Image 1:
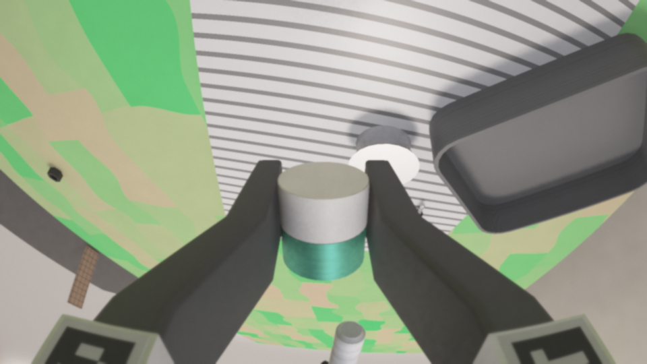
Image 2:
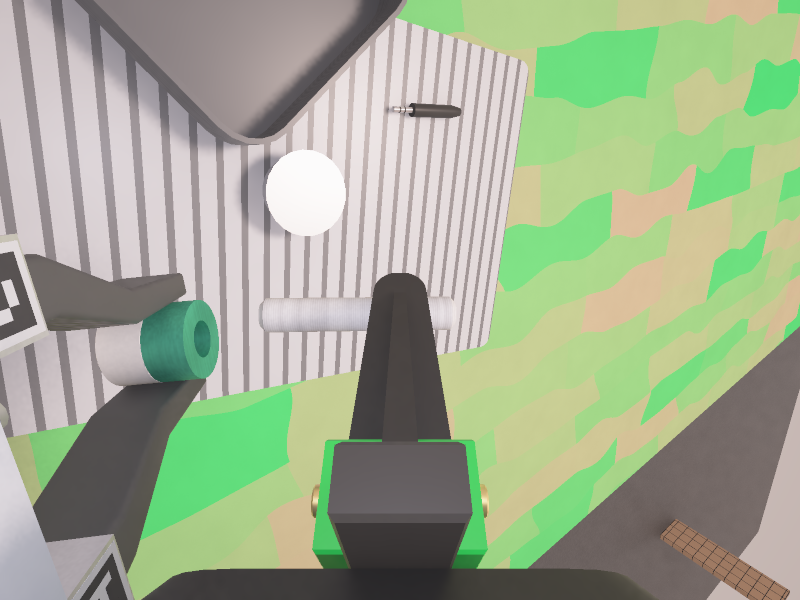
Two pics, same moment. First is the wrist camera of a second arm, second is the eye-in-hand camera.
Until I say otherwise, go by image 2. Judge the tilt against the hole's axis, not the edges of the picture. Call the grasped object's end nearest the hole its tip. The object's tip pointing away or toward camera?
toward

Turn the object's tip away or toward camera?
away

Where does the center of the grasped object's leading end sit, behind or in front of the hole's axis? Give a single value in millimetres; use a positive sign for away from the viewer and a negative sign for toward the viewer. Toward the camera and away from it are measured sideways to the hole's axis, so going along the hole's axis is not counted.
-12.1

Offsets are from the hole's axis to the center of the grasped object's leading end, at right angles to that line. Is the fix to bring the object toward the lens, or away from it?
Away from the lens, 12.1 mm.

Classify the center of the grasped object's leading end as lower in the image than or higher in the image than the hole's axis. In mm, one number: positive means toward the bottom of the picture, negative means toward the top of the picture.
-5.1

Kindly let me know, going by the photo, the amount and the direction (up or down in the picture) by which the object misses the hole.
Up, 5.1 mm
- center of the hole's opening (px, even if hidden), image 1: (323, 254)
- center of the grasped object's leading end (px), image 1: (351, 329)
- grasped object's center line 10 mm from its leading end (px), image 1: (346, 347)
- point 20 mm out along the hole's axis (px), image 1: (323, 303)
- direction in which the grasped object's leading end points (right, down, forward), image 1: [0.10, -0.89, -0.45]
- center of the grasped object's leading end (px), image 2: (261, 315)
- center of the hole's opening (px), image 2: (202, 338)
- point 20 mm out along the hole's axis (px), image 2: (269, 332)
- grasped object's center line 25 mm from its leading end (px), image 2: (354, 314)
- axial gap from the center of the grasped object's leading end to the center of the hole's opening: 21.7 mm
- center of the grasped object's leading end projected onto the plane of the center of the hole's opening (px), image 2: (181, 322)
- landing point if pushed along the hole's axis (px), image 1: (355, 276)

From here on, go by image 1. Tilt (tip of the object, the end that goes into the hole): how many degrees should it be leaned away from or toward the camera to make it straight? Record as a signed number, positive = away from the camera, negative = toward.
3°

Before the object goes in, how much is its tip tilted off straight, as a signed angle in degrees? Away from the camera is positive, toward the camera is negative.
-3°

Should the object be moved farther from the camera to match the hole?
Yes

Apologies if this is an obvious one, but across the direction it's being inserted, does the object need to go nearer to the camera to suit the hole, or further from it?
further
